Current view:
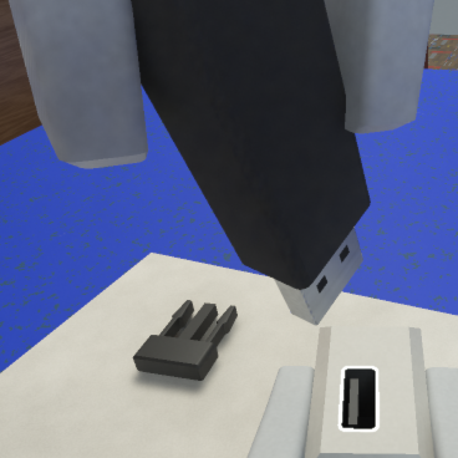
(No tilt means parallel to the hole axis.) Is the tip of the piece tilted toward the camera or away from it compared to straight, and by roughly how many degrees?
Away from the camera, 19.3°

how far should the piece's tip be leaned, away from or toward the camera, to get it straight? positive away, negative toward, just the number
-19.3°

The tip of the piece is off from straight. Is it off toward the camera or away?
away

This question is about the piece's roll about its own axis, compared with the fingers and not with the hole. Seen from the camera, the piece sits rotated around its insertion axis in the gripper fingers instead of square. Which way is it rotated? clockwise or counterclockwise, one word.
counterclockwise

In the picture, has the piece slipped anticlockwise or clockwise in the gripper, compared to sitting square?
anticlockwise

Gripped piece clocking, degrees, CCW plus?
+28.4°

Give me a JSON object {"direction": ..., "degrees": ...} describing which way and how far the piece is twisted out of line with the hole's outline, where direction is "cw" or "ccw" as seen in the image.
{"direction": "cw", "degrees": 32.6}

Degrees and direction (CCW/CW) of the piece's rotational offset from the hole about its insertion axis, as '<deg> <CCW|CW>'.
32.6 CW

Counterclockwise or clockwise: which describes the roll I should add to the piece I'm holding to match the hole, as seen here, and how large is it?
Counterclockwise, 32.6°.

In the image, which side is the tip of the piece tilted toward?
Right

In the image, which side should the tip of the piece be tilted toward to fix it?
Left

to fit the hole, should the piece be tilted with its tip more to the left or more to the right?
left

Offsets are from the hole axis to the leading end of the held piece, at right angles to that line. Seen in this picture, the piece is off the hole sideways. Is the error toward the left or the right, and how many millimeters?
Toward the left, 4.1 mm

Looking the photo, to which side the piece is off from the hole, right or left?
Left
